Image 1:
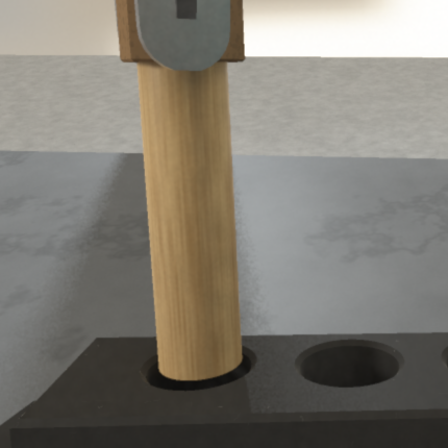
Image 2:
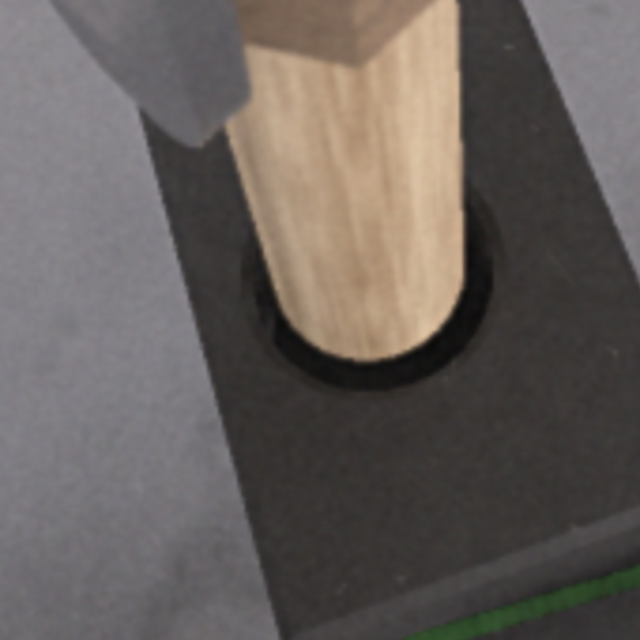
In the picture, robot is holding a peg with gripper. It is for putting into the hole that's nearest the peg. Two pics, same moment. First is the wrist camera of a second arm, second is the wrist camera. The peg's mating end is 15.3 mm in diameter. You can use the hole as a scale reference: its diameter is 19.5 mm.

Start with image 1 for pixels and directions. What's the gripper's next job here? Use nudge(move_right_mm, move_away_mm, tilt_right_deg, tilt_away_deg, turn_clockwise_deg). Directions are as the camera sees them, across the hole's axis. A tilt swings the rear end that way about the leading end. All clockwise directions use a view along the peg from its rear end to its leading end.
nudge(-0.3, -0.2, 1, -1, 0)
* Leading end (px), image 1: (201, 362)
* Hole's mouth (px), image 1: (199, 364)
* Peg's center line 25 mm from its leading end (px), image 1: (193, 236)
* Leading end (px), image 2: (368, 265)
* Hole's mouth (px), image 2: (373, 267)
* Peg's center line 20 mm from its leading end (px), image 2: (353, 167)
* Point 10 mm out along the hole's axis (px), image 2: (366, 220)
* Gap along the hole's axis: 0 mm
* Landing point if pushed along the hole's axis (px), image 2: (369, 266)
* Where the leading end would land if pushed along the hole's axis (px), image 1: (201, 363)
